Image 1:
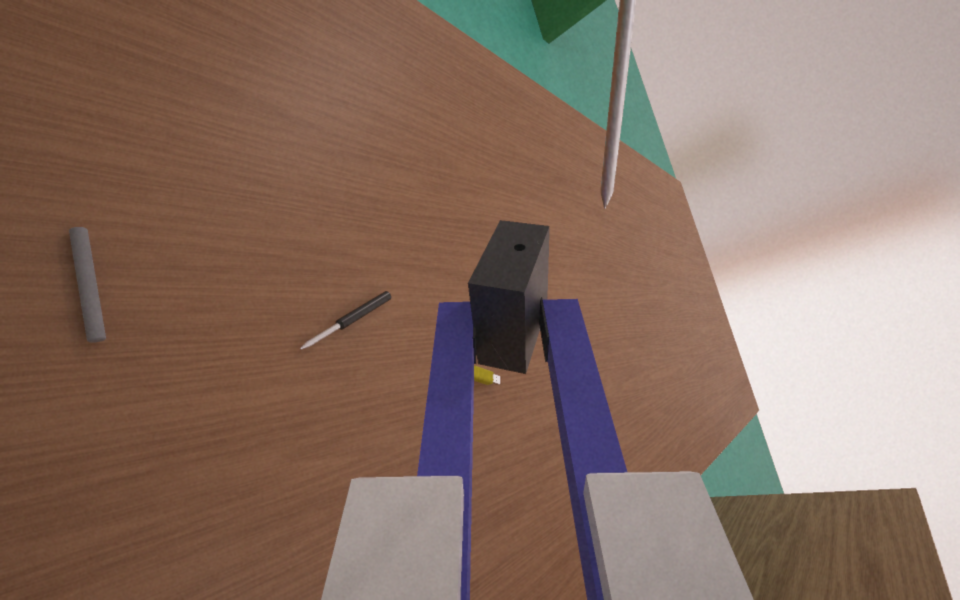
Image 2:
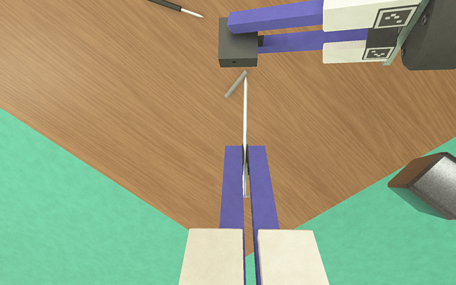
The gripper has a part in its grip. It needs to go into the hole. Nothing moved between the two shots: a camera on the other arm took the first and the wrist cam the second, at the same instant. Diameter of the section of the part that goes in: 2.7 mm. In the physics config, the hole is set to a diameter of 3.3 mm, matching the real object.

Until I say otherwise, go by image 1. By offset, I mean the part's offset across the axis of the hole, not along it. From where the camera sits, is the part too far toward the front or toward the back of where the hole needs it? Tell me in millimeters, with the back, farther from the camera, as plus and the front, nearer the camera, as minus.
-12 mm
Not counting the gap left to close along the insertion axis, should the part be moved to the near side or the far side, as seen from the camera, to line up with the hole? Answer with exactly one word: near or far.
far
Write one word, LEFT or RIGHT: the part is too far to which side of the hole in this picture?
RIGHT
